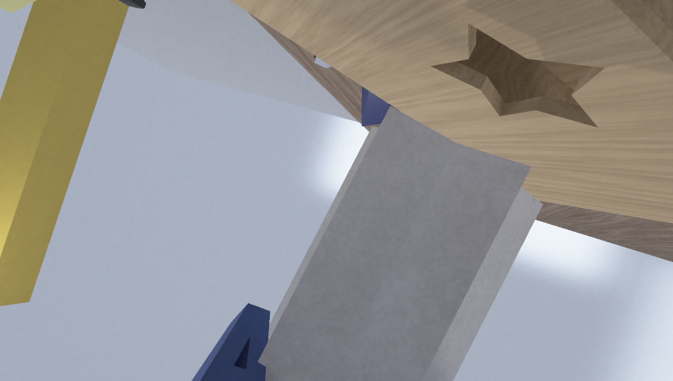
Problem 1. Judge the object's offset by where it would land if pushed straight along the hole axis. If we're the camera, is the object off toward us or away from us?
toward us
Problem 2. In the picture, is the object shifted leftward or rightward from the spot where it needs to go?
It's shifted leftward.
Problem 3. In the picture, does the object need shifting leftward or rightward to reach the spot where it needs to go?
It needs shifting rightward.
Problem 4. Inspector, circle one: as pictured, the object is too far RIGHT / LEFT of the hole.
Left
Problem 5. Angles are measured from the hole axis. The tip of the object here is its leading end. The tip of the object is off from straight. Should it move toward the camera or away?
away
